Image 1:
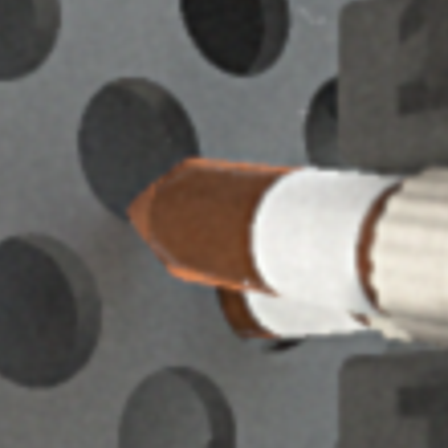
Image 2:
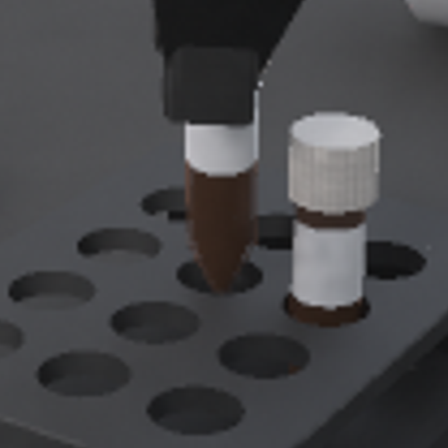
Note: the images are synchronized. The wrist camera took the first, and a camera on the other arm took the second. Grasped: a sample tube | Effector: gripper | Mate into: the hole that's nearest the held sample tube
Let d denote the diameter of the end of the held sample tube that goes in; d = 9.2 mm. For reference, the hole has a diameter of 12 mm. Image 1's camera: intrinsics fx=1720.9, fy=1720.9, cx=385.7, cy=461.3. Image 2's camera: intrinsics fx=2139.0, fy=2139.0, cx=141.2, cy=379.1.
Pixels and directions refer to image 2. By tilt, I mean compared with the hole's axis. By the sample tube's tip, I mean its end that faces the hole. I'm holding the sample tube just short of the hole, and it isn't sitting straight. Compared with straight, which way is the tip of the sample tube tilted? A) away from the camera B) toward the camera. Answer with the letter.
A
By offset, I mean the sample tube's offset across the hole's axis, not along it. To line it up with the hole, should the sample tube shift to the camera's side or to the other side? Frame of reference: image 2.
the other side
